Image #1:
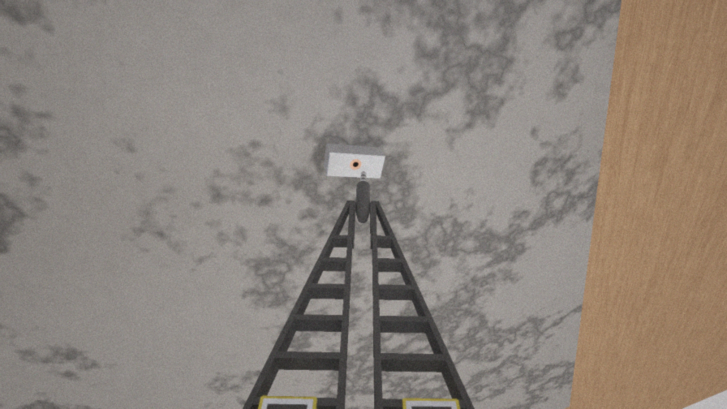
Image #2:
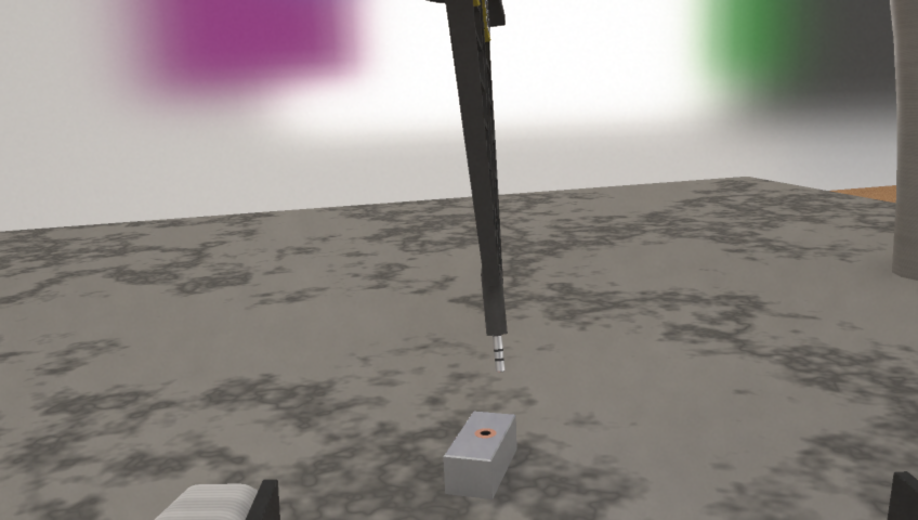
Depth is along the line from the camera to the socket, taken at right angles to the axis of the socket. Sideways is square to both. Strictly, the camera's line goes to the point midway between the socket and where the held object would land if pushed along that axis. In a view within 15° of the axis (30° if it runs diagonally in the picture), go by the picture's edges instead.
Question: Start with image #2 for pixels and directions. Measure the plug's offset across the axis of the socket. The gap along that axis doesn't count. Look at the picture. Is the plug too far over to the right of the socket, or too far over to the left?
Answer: right
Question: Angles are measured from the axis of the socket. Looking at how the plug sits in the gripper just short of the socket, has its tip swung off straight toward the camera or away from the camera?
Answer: Its tip has swung 14° toward the camera.
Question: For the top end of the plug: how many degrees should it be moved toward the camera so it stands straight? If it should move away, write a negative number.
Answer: +14°
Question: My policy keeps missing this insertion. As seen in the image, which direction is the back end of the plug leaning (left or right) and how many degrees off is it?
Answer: Left, 3 degrees
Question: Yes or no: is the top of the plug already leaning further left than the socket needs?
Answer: yes
